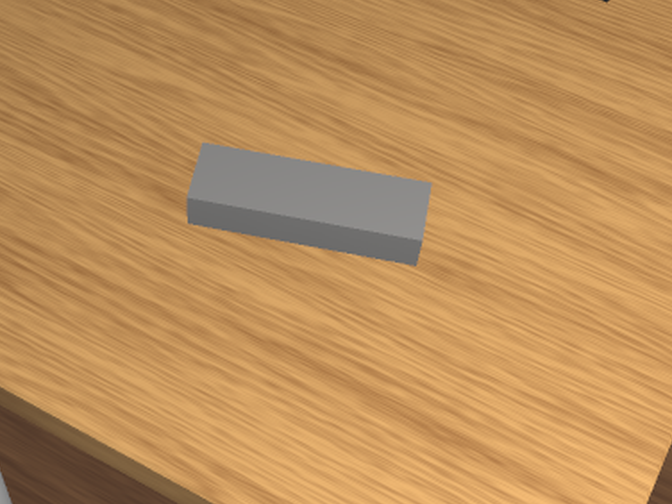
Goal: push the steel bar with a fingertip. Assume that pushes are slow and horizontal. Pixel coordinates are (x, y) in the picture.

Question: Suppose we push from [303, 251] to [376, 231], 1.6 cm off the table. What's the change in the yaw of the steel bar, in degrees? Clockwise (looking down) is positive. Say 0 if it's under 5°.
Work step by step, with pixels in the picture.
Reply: In the picture, it goes mostly right.
The center of mass is at [308, 203].
The push's line passes below the center of mass.
Pushing right, below the center of mass, turns it counterclockwise.
Answer: -13
